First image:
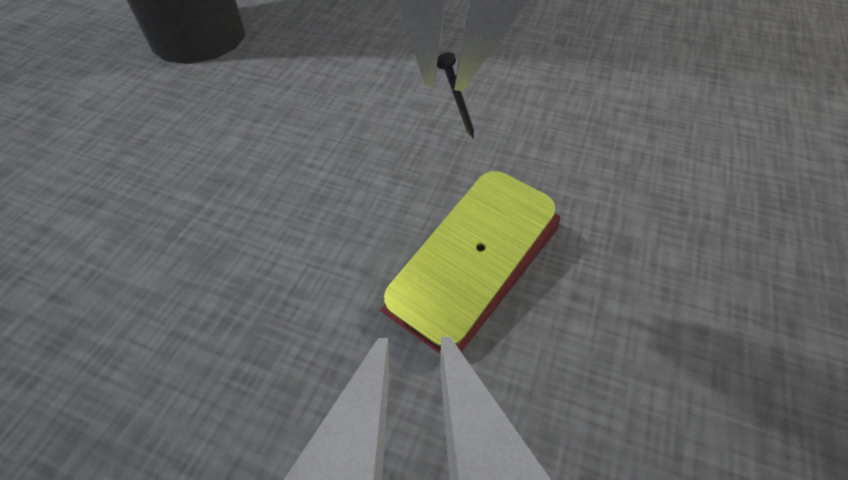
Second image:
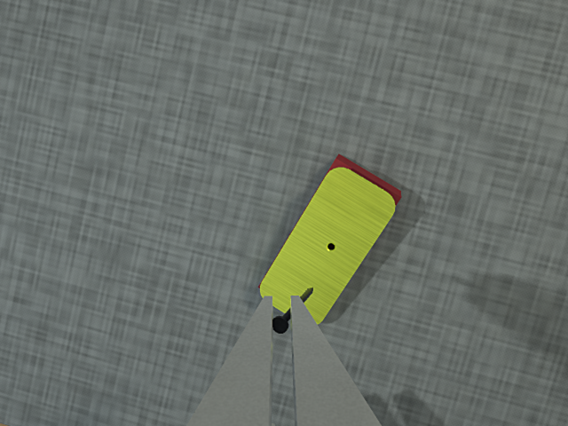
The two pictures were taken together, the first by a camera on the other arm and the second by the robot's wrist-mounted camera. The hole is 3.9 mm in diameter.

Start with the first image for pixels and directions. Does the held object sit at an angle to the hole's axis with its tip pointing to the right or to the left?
Right
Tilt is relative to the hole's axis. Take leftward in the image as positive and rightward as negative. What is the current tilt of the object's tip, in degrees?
-12°
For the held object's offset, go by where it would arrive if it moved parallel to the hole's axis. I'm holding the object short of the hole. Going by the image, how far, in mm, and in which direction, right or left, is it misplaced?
1.7 mm, left
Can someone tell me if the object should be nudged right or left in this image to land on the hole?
It should be nudged right.
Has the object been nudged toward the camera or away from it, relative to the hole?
Away from it
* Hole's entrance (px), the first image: (480, 246)
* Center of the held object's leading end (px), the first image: (473, 138)
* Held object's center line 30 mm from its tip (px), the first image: (446, 62)
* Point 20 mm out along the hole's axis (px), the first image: (480, 221)
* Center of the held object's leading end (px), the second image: (313, 287)
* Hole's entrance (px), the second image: (331, 247)
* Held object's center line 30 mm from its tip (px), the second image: (280, 324)
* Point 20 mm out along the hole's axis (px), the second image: (328, 259)
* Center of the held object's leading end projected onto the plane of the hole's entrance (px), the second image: (327, 240)
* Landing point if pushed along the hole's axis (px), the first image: (476, 240)
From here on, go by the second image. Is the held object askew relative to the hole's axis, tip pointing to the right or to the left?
Right
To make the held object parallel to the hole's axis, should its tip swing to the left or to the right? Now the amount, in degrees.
Left, 12 degrees
